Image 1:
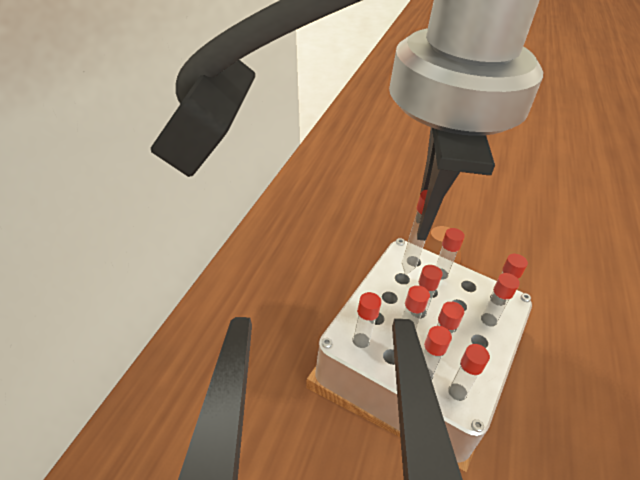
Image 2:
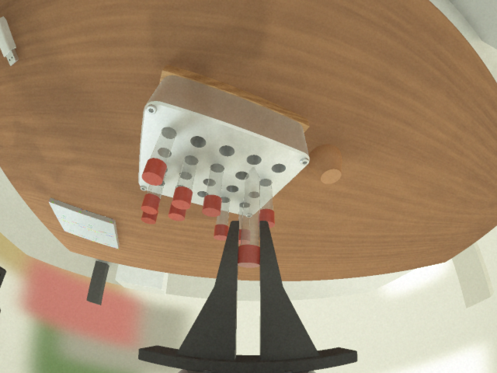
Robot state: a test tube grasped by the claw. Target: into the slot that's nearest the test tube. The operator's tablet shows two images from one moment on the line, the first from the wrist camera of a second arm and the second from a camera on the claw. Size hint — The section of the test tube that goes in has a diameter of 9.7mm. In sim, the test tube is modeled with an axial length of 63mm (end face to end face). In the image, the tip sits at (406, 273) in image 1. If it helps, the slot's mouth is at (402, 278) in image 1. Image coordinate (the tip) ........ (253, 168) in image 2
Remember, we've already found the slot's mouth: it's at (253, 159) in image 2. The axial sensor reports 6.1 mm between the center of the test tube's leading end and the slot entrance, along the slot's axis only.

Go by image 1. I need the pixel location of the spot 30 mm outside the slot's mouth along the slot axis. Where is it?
(412, 245)
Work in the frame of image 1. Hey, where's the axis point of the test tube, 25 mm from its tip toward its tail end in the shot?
(415, 245)
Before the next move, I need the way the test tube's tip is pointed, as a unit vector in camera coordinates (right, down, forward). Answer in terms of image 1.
[-0.09, 0.71, 0.70]
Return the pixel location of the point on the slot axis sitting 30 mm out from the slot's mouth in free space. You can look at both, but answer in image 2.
(253, 198)
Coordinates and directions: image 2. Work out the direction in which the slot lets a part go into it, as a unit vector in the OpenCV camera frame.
[0.03, -0.82, 0.57]
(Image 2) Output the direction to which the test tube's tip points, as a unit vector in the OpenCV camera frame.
[0.05, -0.83, 0.56]
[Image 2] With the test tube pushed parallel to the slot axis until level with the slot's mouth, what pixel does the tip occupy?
(253, 161)
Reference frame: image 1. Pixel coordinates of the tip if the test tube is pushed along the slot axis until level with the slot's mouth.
(404, 279)
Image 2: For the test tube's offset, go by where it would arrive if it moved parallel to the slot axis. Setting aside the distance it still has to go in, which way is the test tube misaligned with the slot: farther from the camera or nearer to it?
Farther
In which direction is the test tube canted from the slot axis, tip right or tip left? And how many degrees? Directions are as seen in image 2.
Right, 1°
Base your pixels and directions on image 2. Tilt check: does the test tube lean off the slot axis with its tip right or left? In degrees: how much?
Right, 1°
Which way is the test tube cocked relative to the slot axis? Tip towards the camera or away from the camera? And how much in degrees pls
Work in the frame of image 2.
Towards, 1°
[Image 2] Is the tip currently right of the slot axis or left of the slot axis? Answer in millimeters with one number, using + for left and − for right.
0.4
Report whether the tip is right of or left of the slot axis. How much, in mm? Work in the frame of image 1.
Right, 1.4 mm
